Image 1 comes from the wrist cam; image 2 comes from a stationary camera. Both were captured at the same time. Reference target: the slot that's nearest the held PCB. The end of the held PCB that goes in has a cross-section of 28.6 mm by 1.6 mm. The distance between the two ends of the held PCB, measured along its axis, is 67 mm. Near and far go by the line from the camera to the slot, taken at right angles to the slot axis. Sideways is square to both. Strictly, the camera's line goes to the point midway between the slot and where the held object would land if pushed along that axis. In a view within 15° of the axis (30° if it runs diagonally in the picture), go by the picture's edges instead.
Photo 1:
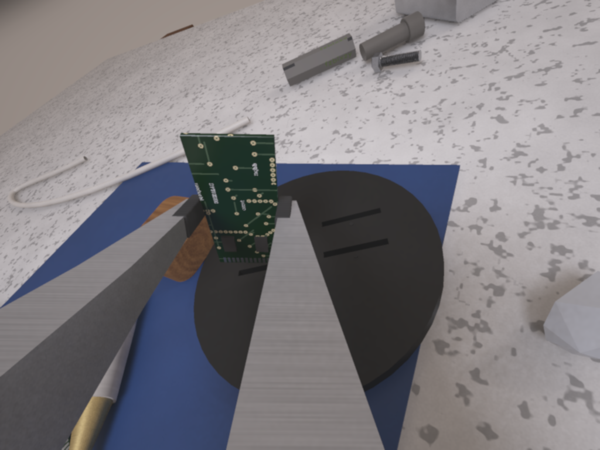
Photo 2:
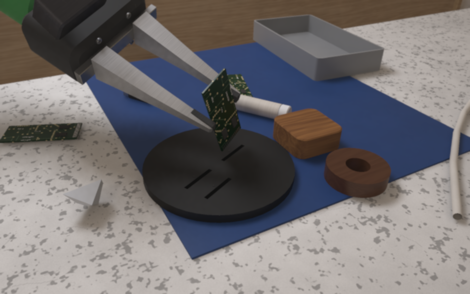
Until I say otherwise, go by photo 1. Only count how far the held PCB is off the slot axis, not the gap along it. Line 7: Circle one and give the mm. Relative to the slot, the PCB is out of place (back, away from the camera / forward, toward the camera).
Forward, toward the camera, 1.7 mm
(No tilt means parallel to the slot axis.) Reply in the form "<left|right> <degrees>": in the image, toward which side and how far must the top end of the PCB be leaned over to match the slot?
left 18
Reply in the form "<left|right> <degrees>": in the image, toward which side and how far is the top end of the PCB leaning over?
right 18
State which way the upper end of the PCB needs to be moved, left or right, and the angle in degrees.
Left, 18 degrees
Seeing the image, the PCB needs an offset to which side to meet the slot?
The right
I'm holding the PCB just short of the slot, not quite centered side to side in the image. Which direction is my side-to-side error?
Leftward.
